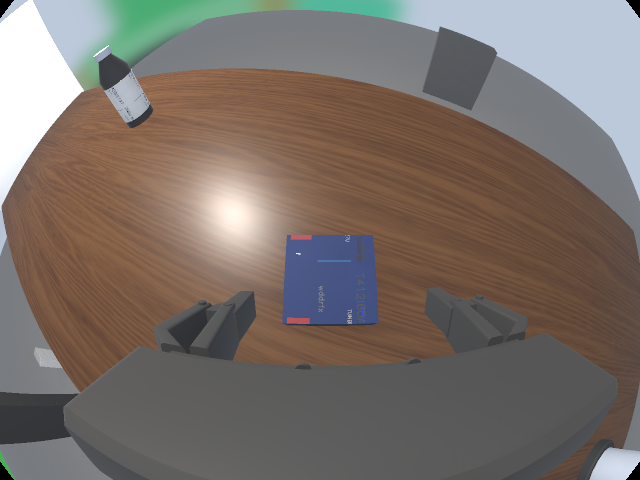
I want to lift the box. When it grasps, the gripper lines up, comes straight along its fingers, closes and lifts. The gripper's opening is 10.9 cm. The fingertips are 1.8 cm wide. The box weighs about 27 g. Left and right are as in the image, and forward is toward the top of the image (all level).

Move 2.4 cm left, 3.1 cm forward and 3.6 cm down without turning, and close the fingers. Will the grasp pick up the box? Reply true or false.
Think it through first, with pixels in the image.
Open fingertips: [242, 272] and [376, 272]
Their height above the table: 0.9 cm
Way in: clear.
The fingers overlap it by 2.2 cm from their tips.
Width at the pads: 6.6 cm
Once gripped, the pads press on it head-on.
Weight: about 27 g
Center of mass: [330, 281]
The pads can hold that.
Answer: true

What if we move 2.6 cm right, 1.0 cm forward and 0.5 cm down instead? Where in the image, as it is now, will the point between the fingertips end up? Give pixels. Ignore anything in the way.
[381, 289]

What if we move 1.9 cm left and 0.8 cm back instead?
[311, 319]

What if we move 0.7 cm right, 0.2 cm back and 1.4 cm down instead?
[351, 311]

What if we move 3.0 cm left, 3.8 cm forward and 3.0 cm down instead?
[300, 262]
